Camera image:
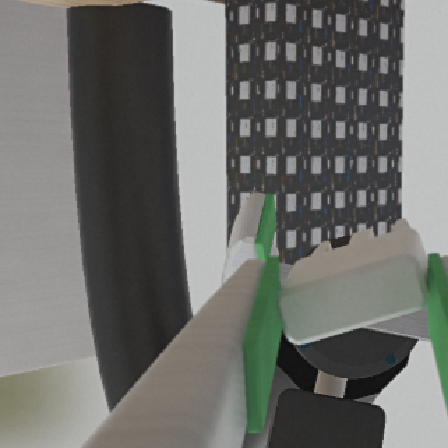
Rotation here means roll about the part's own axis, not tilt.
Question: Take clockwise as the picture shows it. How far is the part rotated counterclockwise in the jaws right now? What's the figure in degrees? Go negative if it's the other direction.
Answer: 17

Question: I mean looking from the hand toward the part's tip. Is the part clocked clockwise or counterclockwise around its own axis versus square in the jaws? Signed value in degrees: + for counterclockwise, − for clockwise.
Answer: 17

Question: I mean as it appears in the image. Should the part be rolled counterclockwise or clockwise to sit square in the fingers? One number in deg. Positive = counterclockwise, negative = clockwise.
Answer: -17

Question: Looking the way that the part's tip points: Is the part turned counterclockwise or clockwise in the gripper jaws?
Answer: Counterclockwise
